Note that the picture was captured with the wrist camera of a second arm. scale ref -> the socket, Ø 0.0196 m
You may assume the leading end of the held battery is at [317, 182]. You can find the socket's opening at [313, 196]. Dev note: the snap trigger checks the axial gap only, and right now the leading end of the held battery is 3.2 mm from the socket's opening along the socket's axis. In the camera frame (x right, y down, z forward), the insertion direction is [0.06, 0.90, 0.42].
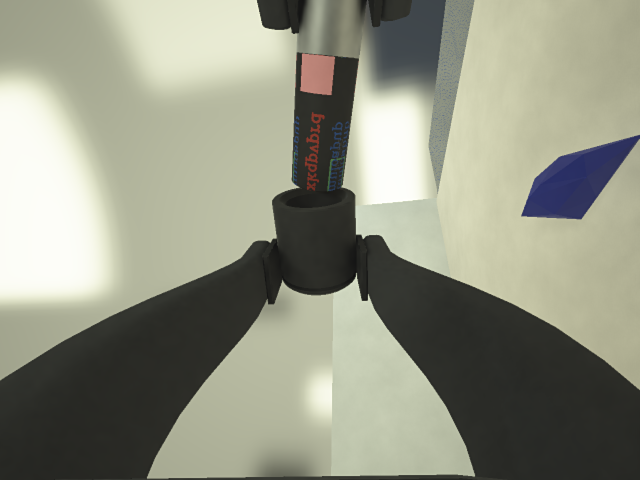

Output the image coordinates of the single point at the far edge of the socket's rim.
[313, 188]
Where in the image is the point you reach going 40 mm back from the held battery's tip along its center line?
[328, 50]
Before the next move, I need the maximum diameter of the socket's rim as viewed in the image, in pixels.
57 px
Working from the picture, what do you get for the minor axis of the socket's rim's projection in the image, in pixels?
17 px
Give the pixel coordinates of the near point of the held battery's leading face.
[317, 192]
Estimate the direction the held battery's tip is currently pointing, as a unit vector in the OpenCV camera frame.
[-0.08, 0.85, 0.53]
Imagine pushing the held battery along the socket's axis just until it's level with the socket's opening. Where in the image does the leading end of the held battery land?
[317, 190]
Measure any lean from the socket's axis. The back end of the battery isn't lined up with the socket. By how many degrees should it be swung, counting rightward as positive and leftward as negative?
-8°
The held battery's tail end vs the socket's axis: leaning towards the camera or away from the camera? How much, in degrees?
Towards, 7°
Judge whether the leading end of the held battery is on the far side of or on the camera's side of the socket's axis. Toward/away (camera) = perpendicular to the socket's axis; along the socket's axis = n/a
Far side
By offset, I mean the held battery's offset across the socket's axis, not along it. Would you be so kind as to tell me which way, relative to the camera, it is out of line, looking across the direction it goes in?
Away from the camera
